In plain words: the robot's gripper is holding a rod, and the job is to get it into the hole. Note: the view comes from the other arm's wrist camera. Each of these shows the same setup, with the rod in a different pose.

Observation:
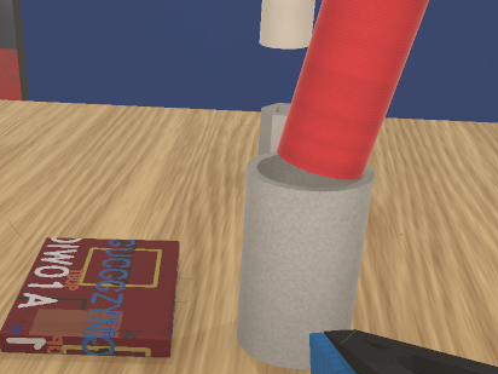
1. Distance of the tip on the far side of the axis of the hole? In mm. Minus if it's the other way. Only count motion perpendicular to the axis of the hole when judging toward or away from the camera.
-1.0

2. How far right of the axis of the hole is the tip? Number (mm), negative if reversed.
1.9

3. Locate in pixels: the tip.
[319, 161]

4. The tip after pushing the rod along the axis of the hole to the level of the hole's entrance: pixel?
[318, 171]

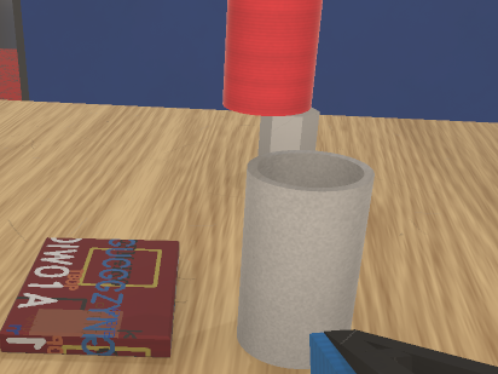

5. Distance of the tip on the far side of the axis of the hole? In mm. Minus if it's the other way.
4.2

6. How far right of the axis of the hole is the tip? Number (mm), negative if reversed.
-10.2

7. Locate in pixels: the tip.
[266, 104]

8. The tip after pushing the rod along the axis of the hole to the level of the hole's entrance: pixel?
[262, 160]

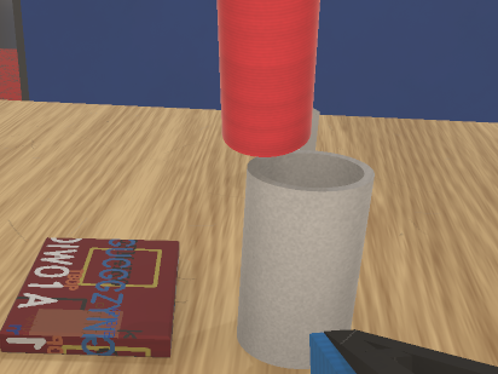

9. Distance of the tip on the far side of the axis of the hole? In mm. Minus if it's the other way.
0.8

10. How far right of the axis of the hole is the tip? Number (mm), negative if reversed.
-9.7

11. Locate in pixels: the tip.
[266, 131]

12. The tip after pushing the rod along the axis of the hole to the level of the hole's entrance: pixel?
[263, 165]

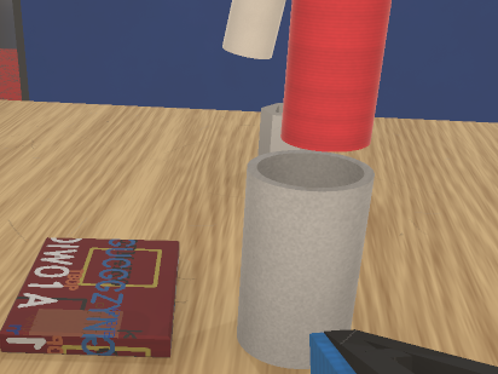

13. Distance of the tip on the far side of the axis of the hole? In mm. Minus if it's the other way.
2.1

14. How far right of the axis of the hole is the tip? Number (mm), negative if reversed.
2.4

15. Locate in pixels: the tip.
[325, 138]

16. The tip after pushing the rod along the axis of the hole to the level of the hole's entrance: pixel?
[321, 166]

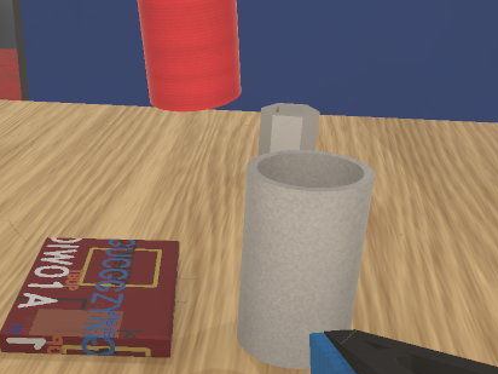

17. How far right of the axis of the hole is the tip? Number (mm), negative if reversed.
-24.4

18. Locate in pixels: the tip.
[195, 95]

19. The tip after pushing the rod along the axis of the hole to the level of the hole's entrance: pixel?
[193, 167]

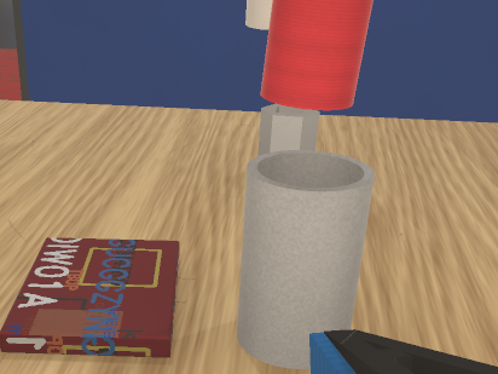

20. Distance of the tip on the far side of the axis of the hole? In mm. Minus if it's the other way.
-0.6

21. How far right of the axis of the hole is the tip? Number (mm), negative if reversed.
-2.2

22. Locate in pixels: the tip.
[306, 98]

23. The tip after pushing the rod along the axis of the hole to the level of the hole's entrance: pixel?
[299, 169]

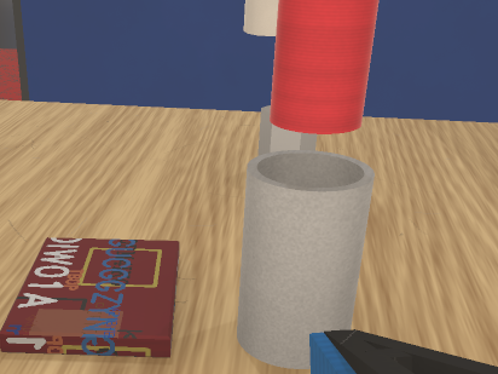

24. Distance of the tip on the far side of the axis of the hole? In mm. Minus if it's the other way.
0.0

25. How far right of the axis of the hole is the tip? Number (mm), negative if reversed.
0.0

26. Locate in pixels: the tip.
[315, 121]

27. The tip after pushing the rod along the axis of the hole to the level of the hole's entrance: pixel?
[309, 169]

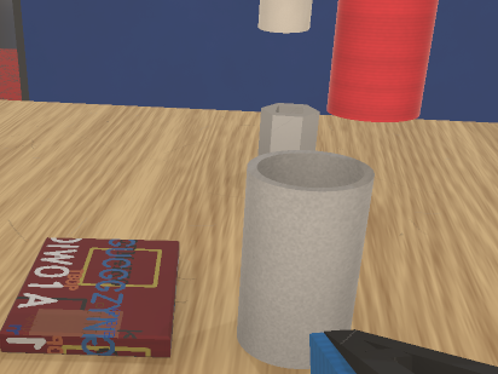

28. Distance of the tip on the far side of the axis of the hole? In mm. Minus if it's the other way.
5.4

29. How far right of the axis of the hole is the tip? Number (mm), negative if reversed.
11.1

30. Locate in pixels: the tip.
[372, 111]

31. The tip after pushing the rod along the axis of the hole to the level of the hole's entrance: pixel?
[364, 165]
